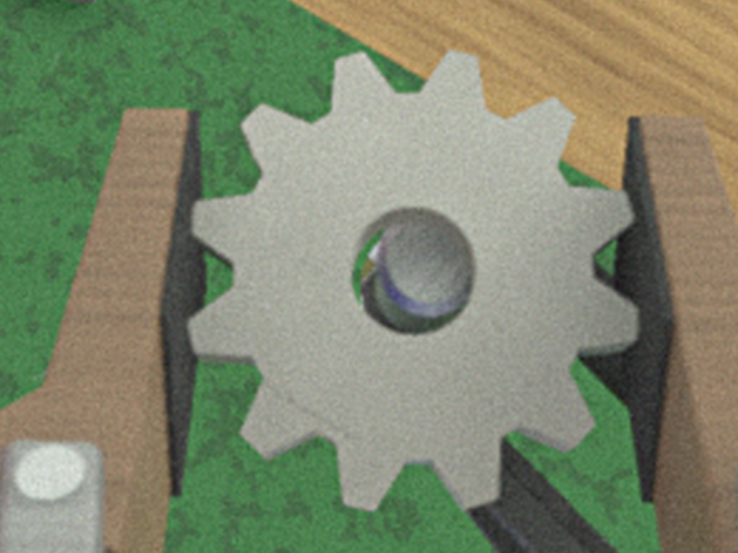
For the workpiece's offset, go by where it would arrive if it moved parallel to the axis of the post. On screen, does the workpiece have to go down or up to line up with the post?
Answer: Up
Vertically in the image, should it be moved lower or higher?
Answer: Higher
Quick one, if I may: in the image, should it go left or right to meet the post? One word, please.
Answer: right
